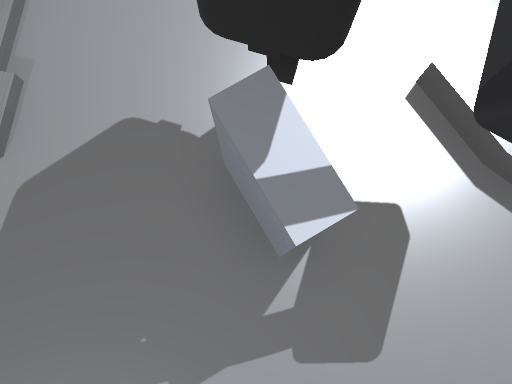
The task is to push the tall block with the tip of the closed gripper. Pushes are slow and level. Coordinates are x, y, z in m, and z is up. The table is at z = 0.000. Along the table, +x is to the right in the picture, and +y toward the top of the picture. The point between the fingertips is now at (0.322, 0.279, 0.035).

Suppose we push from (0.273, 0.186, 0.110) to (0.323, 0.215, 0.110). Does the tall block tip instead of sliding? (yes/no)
yes
